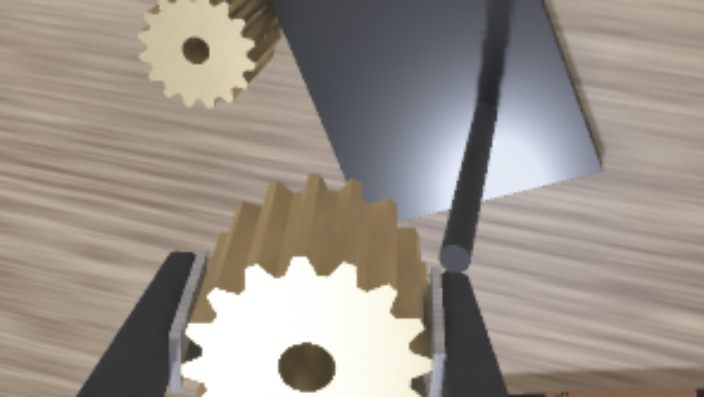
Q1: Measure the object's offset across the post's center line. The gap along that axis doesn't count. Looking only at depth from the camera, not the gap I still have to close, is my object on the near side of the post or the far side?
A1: It's on the near side.
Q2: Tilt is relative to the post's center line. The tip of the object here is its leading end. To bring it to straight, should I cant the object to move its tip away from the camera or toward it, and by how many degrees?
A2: Tip toward the camera, 3°
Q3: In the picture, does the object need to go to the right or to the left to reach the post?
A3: It needs to go to the right.
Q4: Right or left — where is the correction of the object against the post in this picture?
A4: Right
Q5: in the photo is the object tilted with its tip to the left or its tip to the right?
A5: left
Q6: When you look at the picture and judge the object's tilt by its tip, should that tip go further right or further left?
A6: The tip should go further right.
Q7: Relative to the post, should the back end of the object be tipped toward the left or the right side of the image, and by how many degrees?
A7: Toward the left side, 10 degrees
